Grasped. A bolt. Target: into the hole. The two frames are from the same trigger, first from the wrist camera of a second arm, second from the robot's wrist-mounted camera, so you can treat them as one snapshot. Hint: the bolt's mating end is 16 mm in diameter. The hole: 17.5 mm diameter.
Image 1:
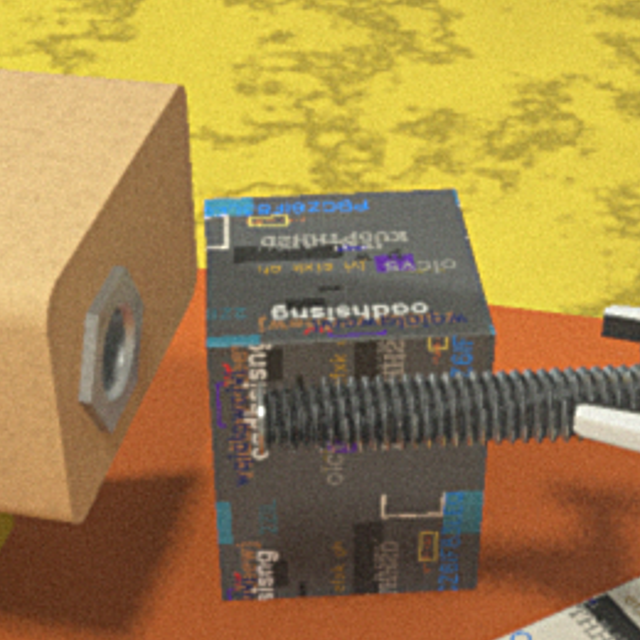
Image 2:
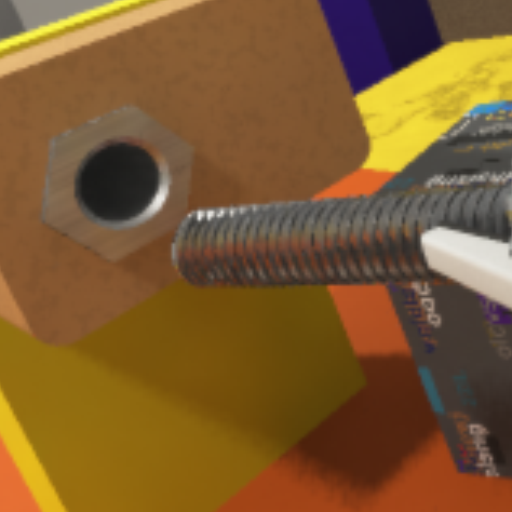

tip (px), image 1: (257, 418)
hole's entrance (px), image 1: (118, 350)
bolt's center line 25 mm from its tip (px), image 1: (378, 412)
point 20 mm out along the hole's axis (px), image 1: (212, 362)
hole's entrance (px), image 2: (123, 182)
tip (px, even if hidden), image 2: (202, 247)
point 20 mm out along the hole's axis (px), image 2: (161, 188)
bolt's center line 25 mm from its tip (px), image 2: (292, 243)
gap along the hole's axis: 29.0 mm
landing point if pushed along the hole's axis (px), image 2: (145, 233)
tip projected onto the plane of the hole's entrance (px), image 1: (123, 400)

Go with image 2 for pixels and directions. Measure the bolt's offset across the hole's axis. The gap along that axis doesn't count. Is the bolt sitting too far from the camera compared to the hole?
Yes

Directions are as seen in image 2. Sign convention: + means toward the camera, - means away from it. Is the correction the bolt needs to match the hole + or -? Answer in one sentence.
The correction is +.

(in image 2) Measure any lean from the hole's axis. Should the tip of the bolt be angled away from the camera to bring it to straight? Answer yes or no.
yes

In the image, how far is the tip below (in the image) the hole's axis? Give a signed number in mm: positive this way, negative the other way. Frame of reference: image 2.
9.8

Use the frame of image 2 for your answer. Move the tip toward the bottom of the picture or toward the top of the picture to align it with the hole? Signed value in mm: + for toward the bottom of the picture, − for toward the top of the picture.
-9.8

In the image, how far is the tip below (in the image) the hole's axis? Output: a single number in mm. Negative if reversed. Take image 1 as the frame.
10.0
